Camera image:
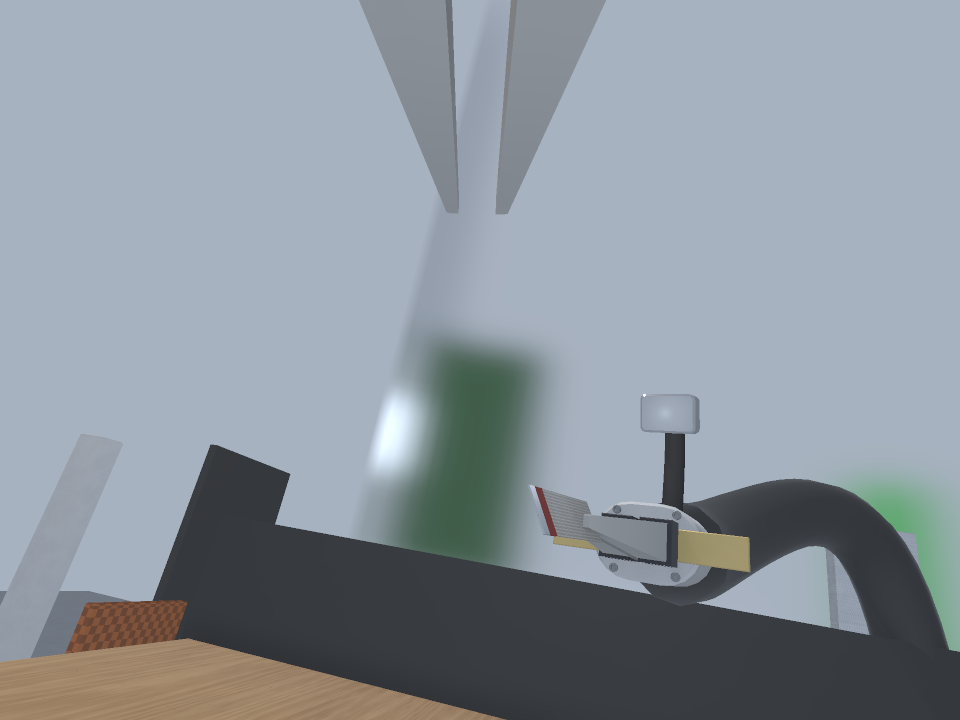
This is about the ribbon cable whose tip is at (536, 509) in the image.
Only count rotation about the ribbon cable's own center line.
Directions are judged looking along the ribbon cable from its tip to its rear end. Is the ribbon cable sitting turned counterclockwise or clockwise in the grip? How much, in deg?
26° counterclockwise
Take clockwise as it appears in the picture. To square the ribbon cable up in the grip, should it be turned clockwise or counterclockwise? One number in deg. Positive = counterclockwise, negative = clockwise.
-26
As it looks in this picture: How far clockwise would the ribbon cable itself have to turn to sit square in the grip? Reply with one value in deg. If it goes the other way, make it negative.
26
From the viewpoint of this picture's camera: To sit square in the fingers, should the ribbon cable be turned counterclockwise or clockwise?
Clockwise
